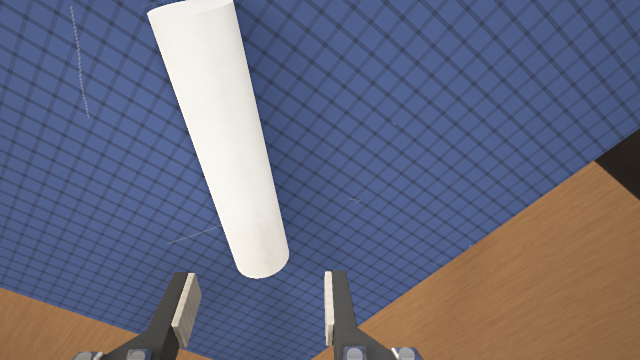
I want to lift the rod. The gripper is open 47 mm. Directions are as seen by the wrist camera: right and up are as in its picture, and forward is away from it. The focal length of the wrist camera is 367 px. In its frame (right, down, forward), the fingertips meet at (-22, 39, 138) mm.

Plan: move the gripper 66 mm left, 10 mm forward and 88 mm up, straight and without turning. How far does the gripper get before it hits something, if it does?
About 85 mm
